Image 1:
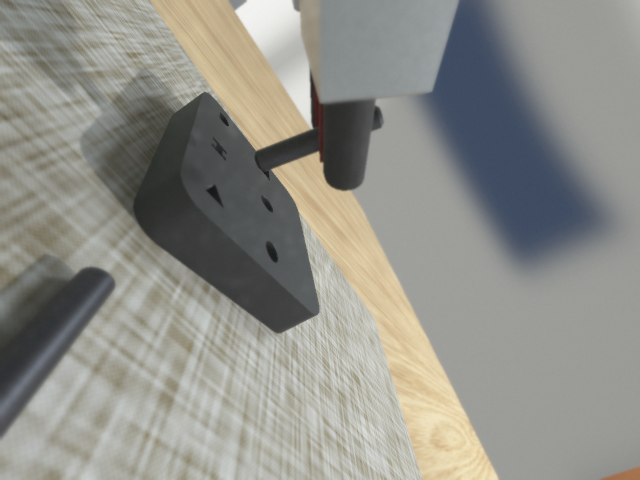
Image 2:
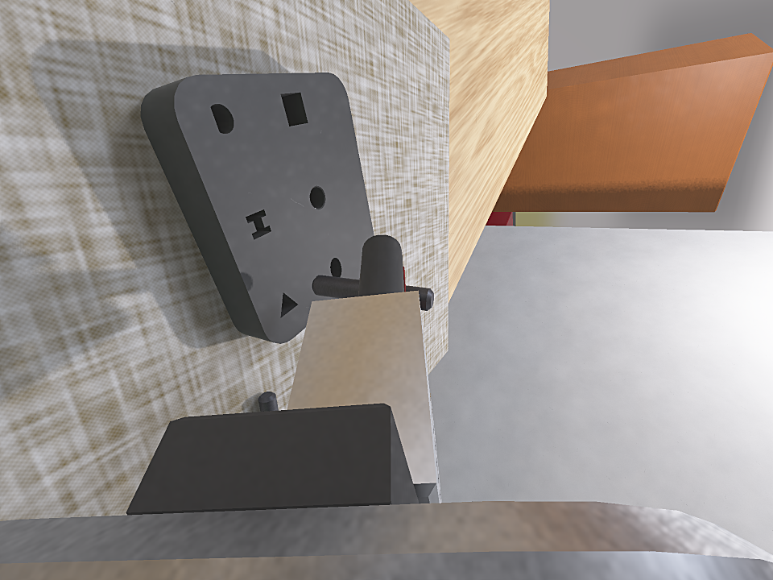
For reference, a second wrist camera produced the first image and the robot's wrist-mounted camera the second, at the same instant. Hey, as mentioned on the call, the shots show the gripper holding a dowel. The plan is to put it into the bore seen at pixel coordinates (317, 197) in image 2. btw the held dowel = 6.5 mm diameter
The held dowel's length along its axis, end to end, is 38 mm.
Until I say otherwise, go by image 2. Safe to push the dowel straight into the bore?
No. Tilt the dowel's rear end 11° toward the viewer, pivoting on its leading end. Shift the dowel 29.2 mm toward the top of the picture and 14.5 mm away from the viewer. Then guide it straight in.
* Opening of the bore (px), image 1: (267, 203)
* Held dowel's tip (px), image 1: (257, 162)
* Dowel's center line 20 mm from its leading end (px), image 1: (321, 138)
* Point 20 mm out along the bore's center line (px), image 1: (309, 177)
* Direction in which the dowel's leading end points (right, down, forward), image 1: [-0.94, 0.31, 0.17]
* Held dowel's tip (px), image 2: (315, 284)
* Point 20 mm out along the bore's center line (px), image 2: (363, 196)
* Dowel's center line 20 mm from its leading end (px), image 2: (374, 292)
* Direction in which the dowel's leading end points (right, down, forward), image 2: [-0.94, -0.11, 0.32]
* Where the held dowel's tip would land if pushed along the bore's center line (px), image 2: (286, 280)
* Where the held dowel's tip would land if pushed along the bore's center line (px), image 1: (222, 185)
